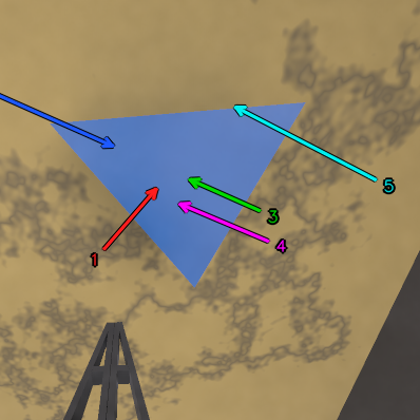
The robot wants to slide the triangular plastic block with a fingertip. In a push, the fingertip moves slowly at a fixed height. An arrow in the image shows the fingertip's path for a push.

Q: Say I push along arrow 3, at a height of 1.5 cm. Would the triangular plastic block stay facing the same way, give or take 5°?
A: Yes
